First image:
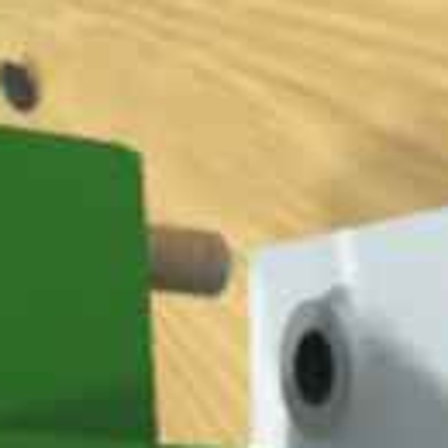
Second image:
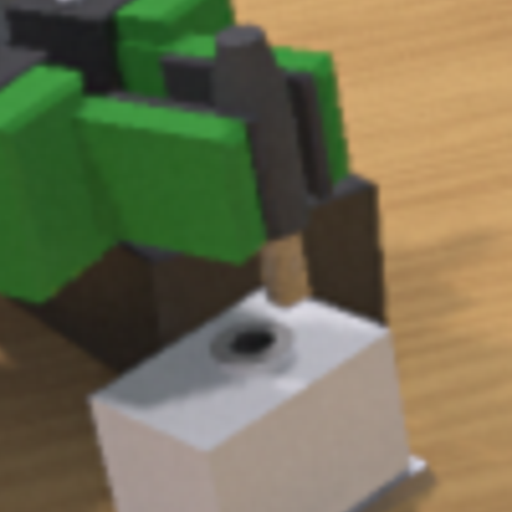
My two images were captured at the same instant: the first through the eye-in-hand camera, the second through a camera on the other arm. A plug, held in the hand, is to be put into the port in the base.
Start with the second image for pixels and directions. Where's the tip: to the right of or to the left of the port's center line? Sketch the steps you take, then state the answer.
Tip at (288, 301), port at (252, 342)
Gap along the axis ≈ 7.9 mm
Pushed straight in, it lands at (298, 354)
Its miss has a component of 43.4 px to the right
Scale that way ≈ 7.91 px/mm
Offset = 43.4 / 7.91 = 5.5 mm
So: Right

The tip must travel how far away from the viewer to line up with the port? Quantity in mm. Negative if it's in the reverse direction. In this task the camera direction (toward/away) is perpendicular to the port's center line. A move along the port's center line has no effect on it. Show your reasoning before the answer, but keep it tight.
The second image: tip at (288, 301), port at (252, 342)
The first image: tip at (222, 266), port at (313, 367)
Let g be the gap along the axis, d the offset away from the second image's camera, and s the offset to the right in the second image
s ≈ 5.5 mm
In the second image it looks 4.2 mm out along the axis: 0.86 g + 0.51 d - 0.01 s = 4.2
In the first image it looks -7.3 mm across the axis (down is positive): 0.83 d - 0.56 s = -7.3
Solving: g = 8.0 mm, d = -5.1 mm
So: 5.1
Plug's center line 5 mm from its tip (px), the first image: (168, 259)
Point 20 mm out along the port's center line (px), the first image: (90, 343)
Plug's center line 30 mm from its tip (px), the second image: (248, 82)
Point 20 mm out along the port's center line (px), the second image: (225, 205)
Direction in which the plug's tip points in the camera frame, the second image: [0.19, 0.83, 0.52]
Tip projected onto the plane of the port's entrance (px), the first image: (303, 276)
